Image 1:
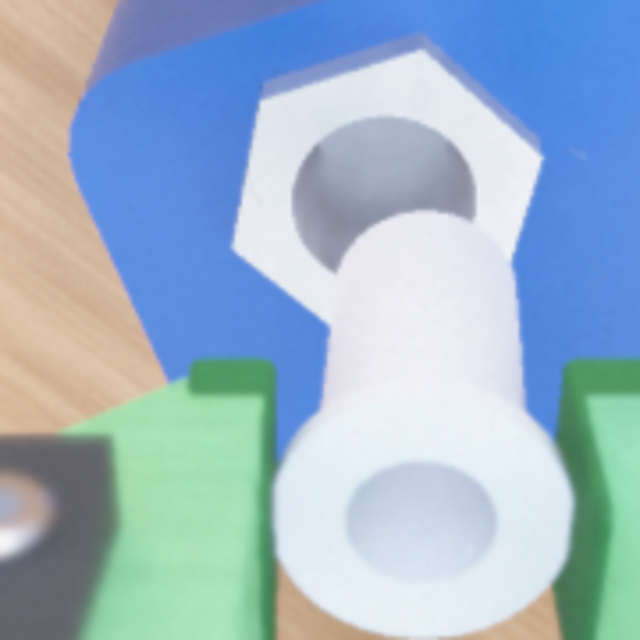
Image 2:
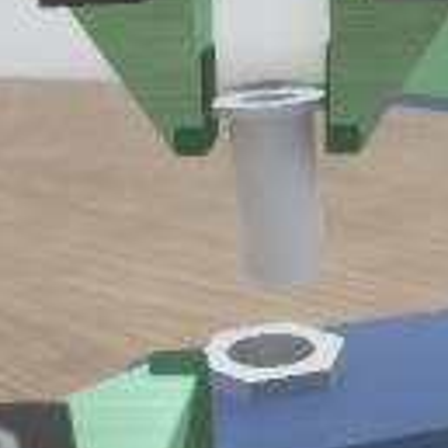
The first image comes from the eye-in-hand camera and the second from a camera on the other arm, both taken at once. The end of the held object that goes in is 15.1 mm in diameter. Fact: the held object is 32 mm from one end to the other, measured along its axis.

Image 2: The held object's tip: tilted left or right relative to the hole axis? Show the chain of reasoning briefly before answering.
Tip at (283, 269)
30 mm back along its center line: (269, 109)
If it were straight, that would be at (276, 109)
The difference has a component of 6.4 px left
At about 5.71 px/mm, that's 6.4 / 5.71 = 1.1 mm
Its tail end leans asin(1.1 / 30) = 2° that way, so its tip points right
=> Right

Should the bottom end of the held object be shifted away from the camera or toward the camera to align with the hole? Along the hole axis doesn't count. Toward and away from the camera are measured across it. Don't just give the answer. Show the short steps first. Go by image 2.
Image 2: tip at (283, 269), hole at (270, 349)
Image 1: tip at (424, 294), hole at (384, 204)
Let g be the gap along the axis, d the offset away from image 2's camera, and s the offset to the right in image 2
s ≈ 3.3 mm
In image 2 it looks 14.6 mm out along the axis: 0.92 g + 0.38 d = 14.6
In image 1 it looks 7.5 mm out along the axis: 0.44 g - 0.9 d - 0.02 s = 7.5
Solving: g = 16.1 mm, d = -0.5 mm
=> Away
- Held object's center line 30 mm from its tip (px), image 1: (421, 505)
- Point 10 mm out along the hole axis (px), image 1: (385, 255)
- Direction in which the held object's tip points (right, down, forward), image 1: [0.07, -0.59, 0.80]
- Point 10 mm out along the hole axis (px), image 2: (267, 300)
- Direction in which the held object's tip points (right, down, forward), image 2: [0.07, 0.88, 0.46]
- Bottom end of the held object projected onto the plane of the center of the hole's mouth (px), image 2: (287, 350)
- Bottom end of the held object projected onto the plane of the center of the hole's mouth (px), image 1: (419, 208)

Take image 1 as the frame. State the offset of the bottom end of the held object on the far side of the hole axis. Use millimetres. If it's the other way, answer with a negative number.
0.6

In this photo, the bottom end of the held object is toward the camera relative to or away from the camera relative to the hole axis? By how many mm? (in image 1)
Away, 0.6 mm
